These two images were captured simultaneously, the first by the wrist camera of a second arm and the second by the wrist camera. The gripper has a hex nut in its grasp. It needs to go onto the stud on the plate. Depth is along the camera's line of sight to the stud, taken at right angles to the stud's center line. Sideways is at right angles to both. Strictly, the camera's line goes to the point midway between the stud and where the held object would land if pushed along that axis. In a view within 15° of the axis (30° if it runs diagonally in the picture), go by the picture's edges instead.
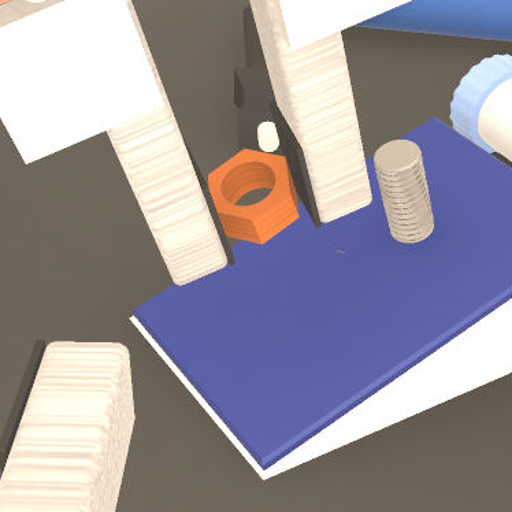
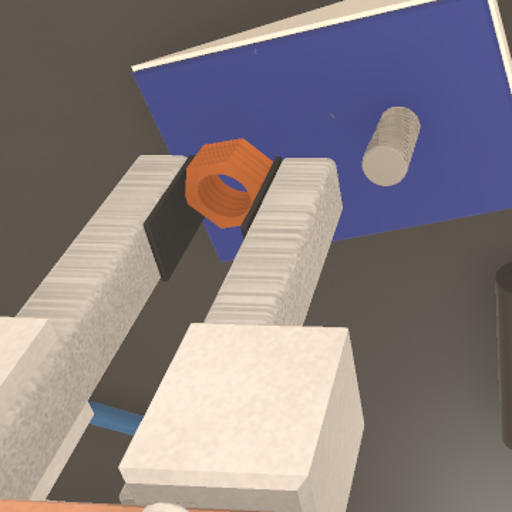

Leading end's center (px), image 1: (258, 209)
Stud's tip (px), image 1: (396, 154)
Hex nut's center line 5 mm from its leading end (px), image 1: (251, 190)
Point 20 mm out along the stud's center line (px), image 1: (375, 56)
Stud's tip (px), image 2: (383, 167)
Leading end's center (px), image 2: (240, 171)
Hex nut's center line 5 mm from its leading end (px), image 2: (228, 189)
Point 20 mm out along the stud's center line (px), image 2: (359, 231)
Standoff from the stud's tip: 1 mm
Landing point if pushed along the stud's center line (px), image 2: (242, 167)
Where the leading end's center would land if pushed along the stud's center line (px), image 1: (260, 215)
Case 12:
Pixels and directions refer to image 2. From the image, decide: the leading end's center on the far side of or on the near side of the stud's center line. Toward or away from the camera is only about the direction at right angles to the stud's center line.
Far side
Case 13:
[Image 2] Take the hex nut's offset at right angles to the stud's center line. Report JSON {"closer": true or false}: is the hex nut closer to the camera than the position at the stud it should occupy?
{"closer": false}
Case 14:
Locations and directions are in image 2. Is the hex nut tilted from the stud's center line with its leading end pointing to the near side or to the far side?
Near side
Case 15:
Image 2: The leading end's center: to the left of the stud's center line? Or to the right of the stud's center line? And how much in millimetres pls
21 mm left
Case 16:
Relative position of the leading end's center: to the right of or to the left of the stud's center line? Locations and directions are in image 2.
Left
